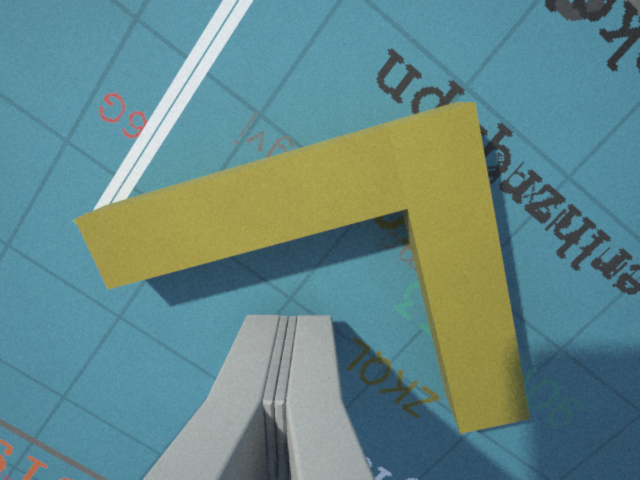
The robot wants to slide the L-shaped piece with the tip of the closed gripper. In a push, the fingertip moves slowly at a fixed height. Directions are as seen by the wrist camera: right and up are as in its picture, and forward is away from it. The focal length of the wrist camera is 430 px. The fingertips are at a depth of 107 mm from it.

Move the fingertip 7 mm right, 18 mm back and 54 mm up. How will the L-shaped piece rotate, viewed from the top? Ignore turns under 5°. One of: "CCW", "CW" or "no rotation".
CW

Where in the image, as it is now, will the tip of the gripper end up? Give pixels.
[318, 114]

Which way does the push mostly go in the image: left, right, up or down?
up

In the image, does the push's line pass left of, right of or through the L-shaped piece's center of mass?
Left of it
